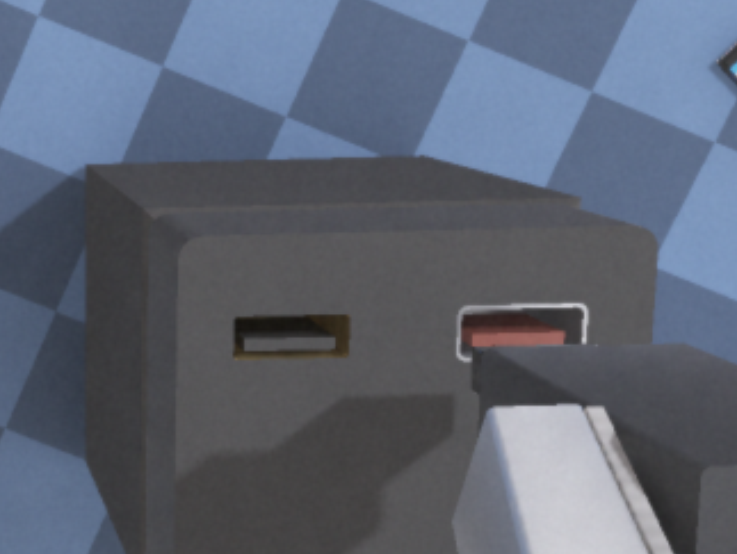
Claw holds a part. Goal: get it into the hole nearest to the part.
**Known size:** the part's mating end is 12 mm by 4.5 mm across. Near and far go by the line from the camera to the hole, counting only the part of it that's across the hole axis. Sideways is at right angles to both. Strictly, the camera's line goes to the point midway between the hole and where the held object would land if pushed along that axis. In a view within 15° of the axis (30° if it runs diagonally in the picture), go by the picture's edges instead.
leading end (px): (531, 366)
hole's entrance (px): (521, 332)
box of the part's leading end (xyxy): [469, 342, 594, 390]
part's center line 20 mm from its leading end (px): (619, 413)
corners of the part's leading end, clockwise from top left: (471, 346), (594, 342), (592, 387), (469, 390)
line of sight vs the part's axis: 24 degrees
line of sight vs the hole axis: 24 degrees
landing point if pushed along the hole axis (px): (491, 344)
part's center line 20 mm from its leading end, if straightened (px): (620, 415)
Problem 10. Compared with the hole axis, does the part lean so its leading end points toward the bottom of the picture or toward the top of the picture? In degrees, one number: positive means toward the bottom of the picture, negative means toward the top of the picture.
0
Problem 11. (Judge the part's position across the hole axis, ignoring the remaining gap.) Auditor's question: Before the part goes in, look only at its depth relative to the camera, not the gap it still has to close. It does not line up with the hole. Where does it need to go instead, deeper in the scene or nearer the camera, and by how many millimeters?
Deeper in the scene, 2.0 mm
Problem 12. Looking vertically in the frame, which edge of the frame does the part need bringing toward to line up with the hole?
The top edge
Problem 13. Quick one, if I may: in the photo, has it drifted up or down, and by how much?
Down, 2.6 mm
